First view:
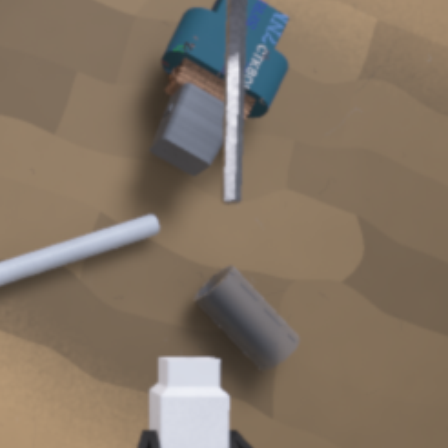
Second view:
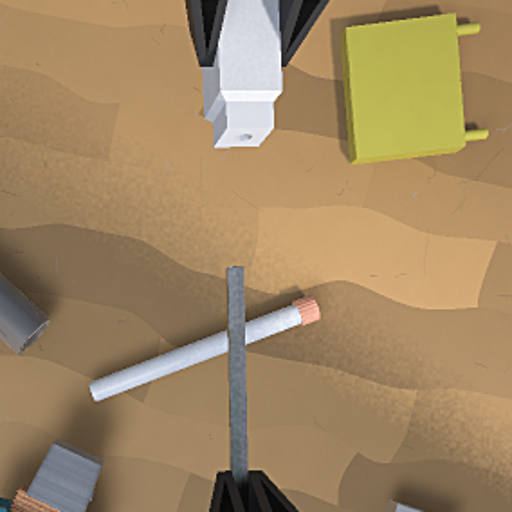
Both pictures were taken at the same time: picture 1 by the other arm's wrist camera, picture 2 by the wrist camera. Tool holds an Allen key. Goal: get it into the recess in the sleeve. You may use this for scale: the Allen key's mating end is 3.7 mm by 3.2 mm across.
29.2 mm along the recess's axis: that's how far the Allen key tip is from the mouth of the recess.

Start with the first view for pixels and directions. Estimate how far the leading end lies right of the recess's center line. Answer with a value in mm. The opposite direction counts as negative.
+7.5
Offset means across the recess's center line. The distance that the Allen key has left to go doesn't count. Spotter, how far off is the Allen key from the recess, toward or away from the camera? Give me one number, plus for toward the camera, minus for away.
+6.9 mm
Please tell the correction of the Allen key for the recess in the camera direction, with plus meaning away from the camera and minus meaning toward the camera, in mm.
+6.9 mm
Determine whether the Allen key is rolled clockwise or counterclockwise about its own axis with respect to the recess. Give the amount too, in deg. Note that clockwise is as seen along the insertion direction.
Can't tell exactly from this view: probably between 10 degrees clockwise and 28 degrees counterclockwise. I'd look again from closer, or from another side.
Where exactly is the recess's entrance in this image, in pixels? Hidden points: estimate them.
(188, 358)
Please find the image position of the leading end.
(231, 202)
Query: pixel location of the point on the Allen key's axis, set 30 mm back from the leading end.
(235, 37)
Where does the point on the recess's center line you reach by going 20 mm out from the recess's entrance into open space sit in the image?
(189, 257)
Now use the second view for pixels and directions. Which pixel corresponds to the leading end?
(235, 267)
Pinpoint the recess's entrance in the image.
(243, 137)
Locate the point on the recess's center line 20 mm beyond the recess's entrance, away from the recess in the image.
(247, 231)
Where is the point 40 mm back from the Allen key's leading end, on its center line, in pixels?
(239, 468)
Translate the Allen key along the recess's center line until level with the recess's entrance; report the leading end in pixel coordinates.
(228, 121)
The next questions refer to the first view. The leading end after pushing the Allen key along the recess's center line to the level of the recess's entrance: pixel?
(228, 360)
